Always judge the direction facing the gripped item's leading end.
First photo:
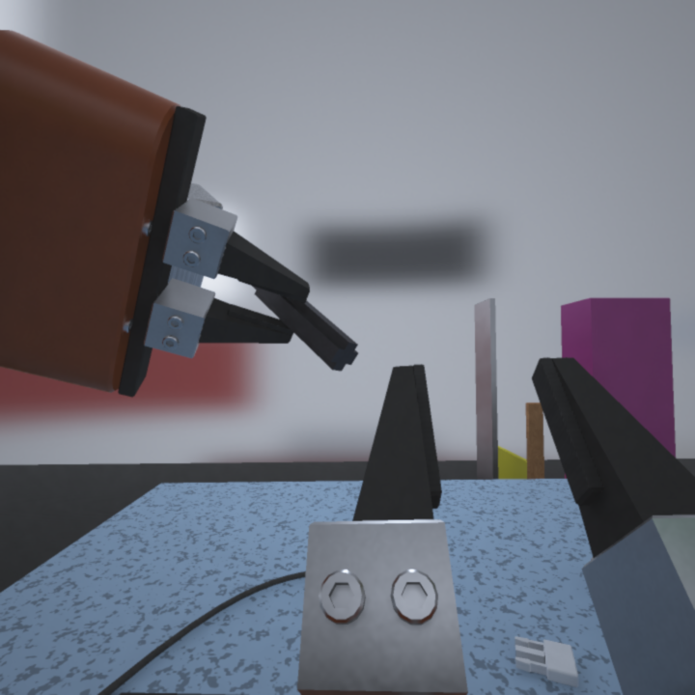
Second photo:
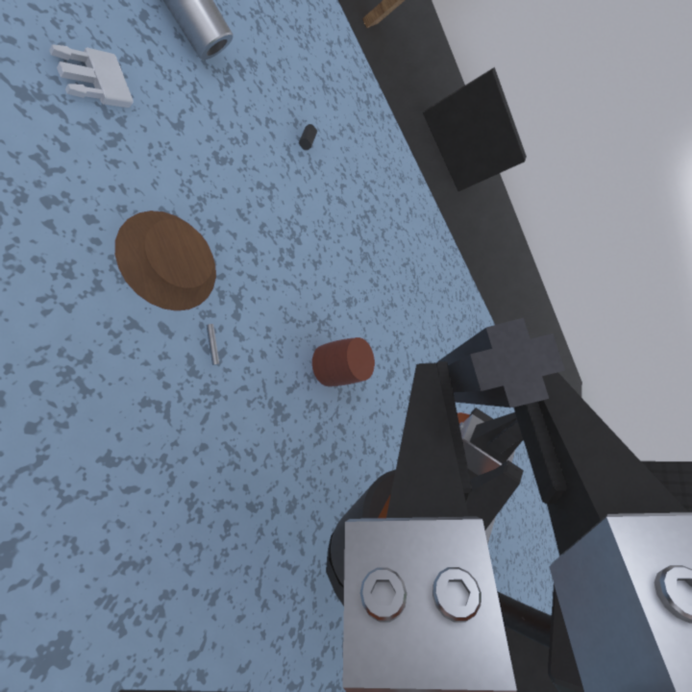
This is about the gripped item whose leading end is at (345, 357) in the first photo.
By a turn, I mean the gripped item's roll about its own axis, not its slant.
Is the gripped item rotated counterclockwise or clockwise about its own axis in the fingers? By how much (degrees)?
11.3 deg clockwise
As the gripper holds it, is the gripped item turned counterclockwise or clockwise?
Clockwise
